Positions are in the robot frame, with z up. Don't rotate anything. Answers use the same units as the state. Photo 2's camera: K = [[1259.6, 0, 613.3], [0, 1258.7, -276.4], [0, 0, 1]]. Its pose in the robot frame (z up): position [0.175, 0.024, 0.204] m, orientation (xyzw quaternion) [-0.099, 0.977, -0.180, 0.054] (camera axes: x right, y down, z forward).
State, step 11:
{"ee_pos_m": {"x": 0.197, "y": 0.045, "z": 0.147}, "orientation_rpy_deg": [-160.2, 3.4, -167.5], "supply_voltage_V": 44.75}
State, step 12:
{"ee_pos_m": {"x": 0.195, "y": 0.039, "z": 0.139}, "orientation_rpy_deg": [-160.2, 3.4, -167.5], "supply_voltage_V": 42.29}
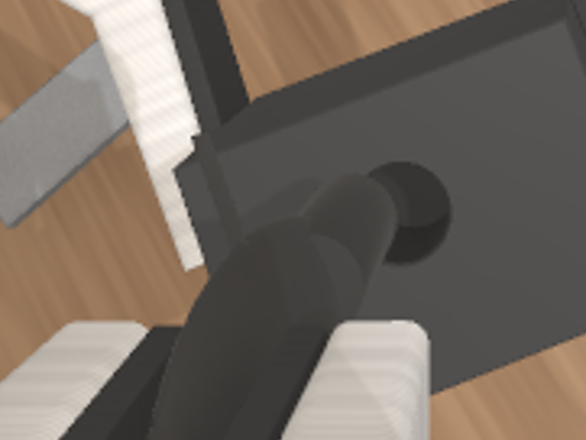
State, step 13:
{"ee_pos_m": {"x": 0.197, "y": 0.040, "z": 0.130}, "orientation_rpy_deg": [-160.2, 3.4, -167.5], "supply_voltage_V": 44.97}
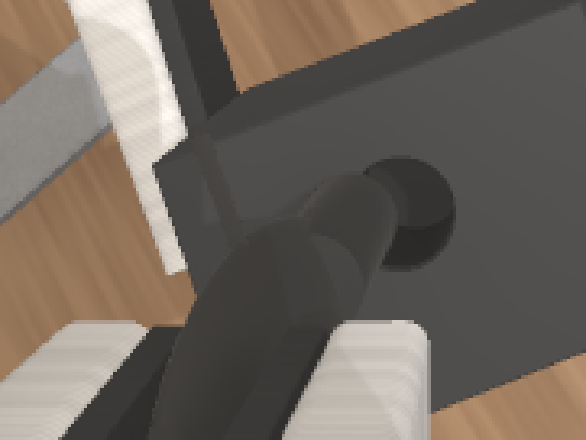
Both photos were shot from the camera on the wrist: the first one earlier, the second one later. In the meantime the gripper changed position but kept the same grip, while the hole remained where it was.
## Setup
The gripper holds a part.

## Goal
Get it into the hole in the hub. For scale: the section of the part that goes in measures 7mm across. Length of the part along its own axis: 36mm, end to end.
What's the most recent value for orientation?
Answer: [-160.2, 3.4, -167.5]
